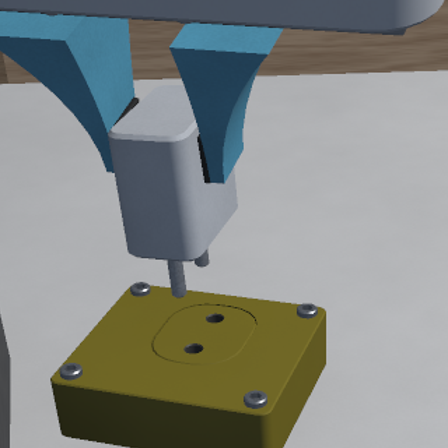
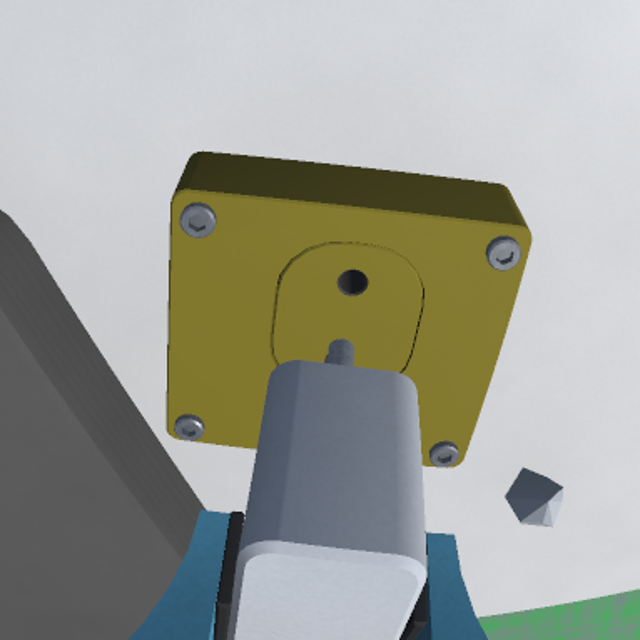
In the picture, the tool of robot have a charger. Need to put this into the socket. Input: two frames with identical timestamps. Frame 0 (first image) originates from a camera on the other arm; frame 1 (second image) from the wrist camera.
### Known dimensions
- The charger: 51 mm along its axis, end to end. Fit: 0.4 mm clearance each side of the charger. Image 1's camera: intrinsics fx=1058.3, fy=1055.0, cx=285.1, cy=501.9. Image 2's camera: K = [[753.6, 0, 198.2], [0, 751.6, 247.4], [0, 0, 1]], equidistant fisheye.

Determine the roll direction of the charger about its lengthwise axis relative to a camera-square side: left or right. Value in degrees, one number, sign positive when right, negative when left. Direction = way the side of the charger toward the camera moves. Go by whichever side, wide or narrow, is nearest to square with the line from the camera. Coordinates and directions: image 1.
-25

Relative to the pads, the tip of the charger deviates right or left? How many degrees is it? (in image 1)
Right, 2°

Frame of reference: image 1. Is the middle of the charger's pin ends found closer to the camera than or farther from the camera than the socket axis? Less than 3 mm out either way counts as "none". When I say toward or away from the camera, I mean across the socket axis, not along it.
none

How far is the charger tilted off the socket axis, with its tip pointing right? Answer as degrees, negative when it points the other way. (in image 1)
+2

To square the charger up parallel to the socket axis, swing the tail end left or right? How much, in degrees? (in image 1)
Right, 2°

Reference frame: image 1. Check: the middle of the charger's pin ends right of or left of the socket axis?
Left

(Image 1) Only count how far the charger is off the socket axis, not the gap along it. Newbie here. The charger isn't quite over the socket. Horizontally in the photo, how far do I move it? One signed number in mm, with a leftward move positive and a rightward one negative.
-3 mm
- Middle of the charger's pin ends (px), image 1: (191,279)
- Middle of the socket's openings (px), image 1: (204,333)
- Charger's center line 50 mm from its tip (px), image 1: (169,113)
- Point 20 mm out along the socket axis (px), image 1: (199,275)
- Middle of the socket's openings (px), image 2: (345,323)
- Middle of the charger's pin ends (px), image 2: (333,388)
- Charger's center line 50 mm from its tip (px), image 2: (314,631)
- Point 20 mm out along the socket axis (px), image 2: (346,387)
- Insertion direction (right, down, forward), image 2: [0.15, -0.48, 0.86]
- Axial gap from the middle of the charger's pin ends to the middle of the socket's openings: 19 mm
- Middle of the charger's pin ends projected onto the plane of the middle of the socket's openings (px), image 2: (333,328)
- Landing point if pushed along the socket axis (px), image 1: (196,334)

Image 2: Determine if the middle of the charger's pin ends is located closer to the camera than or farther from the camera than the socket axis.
Farther

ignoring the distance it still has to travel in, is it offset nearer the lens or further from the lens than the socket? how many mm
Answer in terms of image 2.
further from the lens, 1 mm

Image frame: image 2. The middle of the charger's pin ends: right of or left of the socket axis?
Left
